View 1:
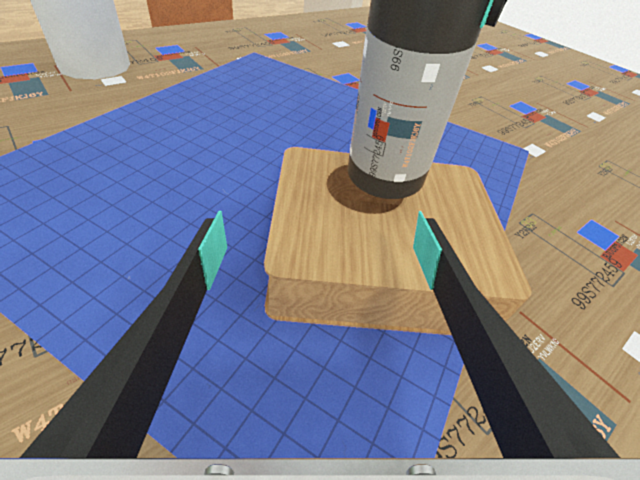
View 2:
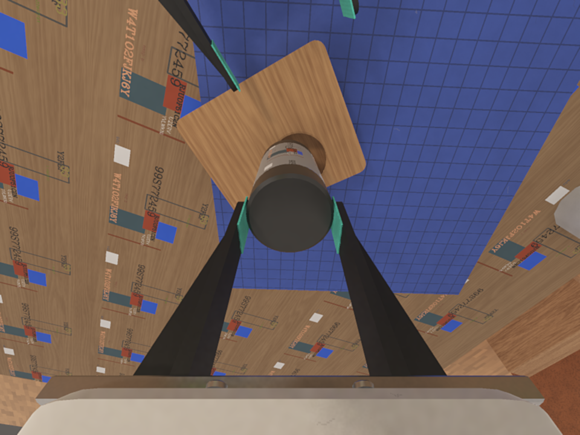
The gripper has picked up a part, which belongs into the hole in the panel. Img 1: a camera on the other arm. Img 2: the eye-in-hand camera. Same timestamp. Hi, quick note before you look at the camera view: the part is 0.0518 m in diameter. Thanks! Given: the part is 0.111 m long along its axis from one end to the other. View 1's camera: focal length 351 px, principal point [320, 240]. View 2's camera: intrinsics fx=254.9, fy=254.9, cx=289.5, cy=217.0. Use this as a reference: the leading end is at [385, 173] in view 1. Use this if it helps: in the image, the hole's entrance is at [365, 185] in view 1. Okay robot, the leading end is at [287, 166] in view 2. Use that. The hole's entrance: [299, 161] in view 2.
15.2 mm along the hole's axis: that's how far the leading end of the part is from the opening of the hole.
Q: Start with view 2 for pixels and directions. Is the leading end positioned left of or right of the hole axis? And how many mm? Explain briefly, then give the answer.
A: Leading end at [287, 166], hole at [299, 161]
Gap along the axis ≈ 15.2 mm
Pushed straight in, it lands at [288, 161]
Its miss has a component of 11.0 px left
Scale that way ≈ 0.98 px/mm
Offset = 11.0 / 0.98 = 11.2 mm
So: 11.2 mm left

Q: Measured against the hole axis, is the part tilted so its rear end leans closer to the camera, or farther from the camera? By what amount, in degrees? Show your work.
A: Leading end at [287, 166]
50 mm back along its center line: [288, 183]
If it were straight, that would be at [287, 188]
The difference has a component of 5.2 px closer to the camera
At about 1.14 px/mm, that's 5.2 / 1.14 = 4.6 mm
Its rear end leans asin(4.6 / 50) = 5° that way, so its leading end points farther from the camera
So: 5 deg closer

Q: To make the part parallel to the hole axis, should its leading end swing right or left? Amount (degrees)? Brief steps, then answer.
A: Leading end at [287, 166]
50 mm back along its center line: [288, 183]
If it were straight, that would be at [287, 188]
The difference has a component of 1.4 px right
At about 1.25 px/mm, that's 1.4 / 1.25 = 1.1 mm
Its rear end leans asin(1.1 / 50) = 1° that way, so its leading end points left
So: 1 deg right

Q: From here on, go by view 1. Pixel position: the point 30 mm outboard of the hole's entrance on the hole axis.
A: [375, 149]

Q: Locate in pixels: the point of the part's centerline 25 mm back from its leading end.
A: [393, 142]

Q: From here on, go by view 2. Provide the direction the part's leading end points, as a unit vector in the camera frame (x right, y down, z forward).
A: [-0.02, -0.45, 0.89]

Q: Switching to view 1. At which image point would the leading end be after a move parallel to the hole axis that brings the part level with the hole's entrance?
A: [380, 191]
